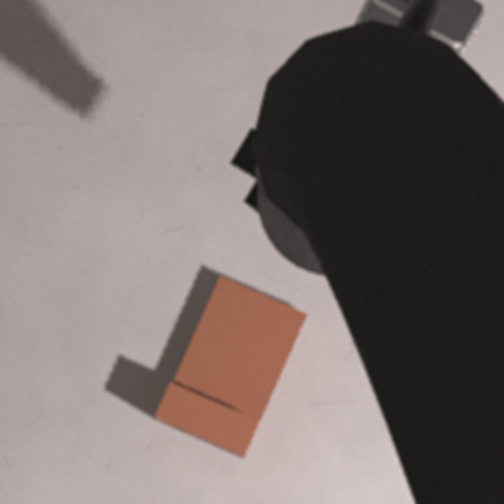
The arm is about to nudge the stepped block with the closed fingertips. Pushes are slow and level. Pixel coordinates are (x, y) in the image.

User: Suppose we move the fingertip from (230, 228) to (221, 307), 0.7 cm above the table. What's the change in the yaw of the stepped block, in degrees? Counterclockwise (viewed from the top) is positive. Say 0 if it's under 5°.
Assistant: 0
